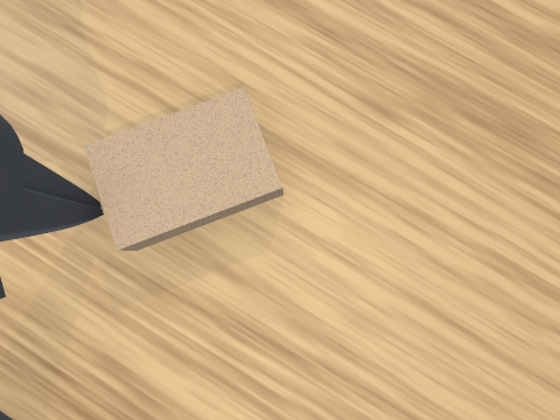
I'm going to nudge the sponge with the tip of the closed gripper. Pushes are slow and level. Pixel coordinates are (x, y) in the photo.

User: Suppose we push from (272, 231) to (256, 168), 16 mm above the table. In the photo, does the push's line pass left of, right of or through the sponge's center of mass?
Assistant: Right of it

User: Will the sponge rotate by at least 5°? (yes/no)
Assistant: yes
